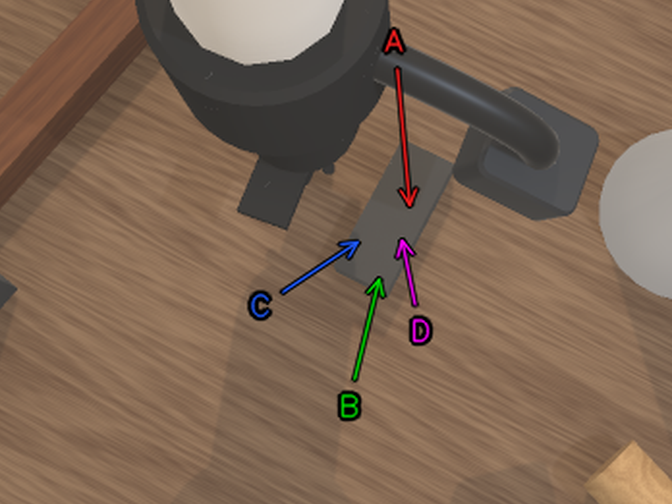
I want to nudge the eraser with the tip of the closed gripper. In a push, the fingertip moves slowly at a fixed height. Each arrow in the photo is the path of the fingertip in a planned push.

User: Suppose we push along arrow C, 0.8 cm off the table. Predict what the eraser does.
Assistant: It slides, and turns counterclockwise by about 15° (seen from above).
